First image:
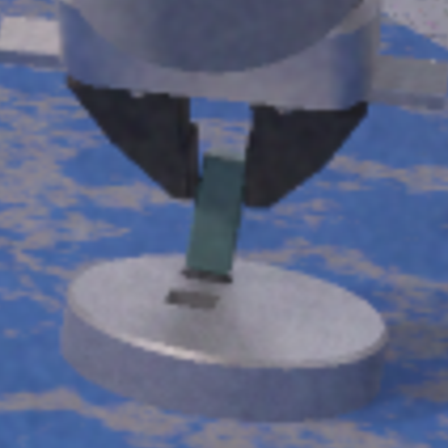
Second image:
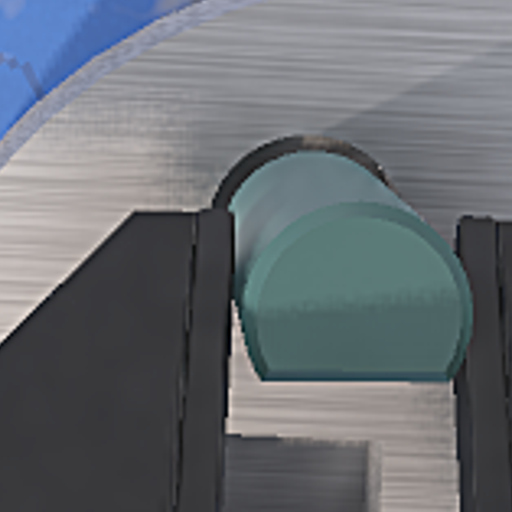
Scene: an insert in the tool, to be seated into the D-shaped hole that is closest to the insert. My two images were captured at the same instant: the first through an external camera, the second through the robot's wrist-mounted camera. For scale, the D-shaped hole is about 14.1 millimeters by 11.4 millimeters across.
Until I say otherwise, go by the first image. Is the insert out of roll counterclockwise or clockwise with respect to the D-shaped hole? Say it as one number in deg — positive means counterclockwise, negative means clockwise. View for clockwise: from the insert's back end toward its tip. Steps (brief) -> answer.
Across its tip, its midline runs from (187, 264) to (228, 272)
Matched to the D-shaped hole, that would run from (187, 264) to (228, 273)
So it's rolled about 2° counterclockwise
Answer: 2
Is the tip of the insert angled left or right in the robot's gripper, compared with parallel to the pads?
left
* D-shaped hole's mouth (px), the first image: (206, 276)
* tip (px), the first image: (207, 268)
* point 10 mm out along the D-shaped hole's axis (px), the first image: (211, 238)
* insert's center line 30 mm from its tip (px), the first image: (227, 156)
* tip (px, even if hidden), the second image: (310, 239)
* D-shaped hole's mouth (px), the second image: (306, 235)
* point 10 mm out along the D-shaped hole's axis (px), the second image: (313, 256)
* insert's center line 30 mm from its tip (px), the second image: (358, 318)
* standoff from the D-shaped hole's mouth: 2.0 mm
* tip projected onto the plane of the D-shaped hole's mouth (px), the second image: (309, 235)
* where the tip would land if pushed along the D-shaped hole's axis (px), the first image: (206, 276)
